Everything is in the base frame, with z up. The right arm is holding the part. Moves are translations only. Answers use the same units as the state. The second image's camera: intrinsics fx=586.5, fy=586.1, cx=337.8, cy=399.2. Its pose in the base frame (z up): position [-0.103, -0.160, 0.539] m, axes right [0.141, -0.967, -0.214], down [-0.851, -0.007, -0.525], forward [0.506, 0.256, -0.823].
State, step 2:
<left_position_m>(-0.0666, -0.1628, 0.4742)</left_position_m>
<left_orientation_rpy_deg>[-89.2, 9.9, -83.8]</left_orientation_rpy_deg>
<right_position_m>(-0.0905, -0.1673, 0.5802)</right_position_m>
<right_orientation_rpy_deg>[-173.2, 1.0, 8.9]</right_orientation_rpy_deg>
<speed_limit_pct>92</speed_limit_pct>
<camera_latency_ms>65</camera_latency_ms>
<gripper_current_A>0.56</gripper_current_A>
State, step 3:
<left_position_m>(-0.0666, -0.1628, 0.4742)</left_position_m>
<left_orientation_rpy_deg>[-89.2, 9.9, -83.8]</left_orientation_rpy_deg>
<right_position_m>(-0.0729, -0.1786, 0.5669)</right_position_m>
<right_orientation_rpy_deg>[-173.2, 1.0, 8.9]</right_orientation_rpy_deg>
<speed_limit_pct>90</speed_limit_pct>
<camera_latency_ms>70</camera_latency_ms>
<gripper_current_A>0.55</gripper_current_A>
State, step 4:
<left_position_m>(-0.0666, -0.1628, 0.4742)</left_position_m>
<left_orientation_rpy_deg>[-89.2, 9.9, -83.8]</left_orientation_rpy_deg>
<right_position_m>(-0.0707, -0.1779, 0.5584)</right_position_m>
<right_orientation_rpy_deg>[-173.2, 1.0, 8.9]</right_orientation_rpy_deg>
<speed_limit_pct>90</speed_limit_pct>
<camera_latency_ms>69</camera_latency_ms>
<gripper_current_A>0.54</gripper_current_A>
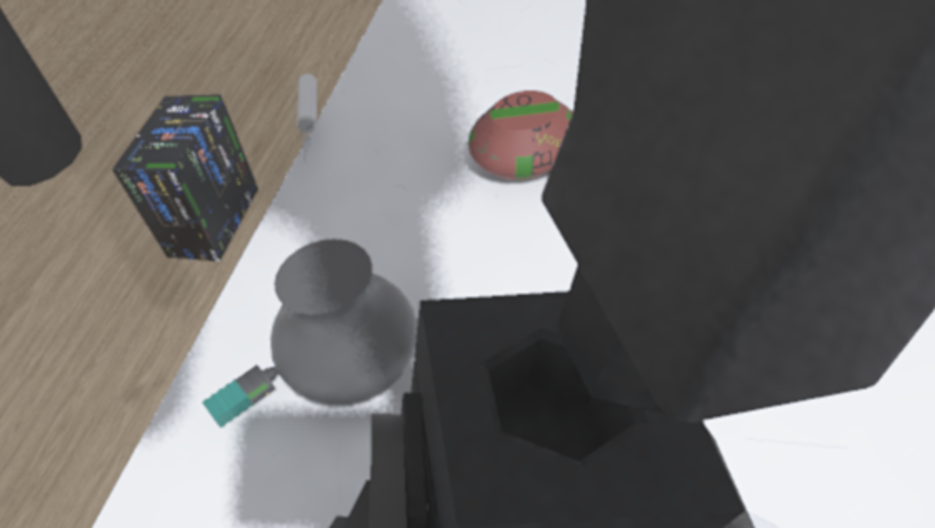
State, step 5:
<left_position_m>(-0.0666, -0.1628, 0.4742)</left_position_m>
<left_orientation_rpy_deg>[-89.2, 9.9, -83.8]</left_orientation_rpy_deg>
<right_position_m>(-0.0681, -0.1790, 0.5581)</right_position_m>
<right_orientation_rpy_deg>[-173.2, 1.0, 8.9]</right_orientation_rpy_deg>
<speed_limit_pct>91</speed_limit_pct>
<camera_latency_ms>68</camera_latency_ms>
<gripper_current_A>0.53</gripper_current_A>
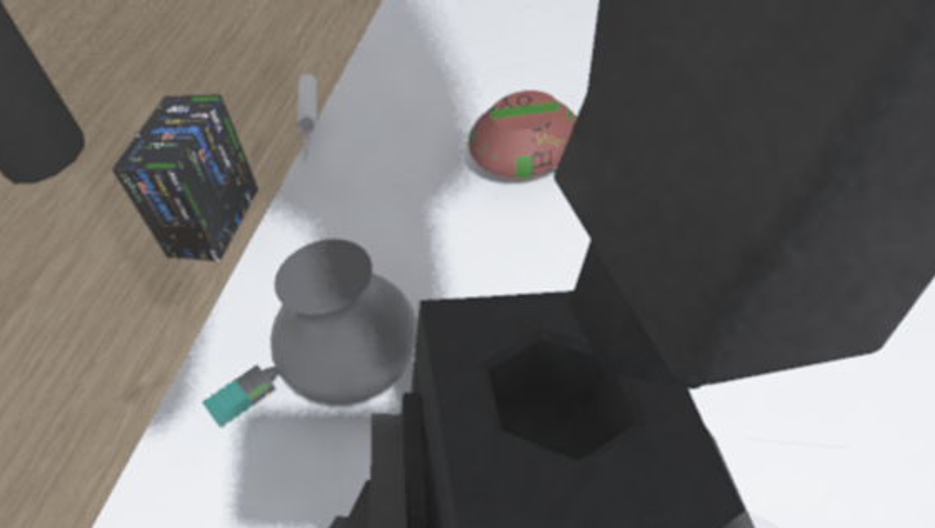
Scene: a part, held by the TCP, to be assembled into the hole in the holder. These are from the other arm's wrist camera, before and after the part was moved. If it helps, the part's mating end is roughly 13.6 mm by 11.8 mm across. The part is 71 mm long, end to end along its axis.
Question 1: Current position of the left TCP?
(-0.0666, -0.1628, 0.4742)

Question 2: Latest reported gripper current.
0.53 A
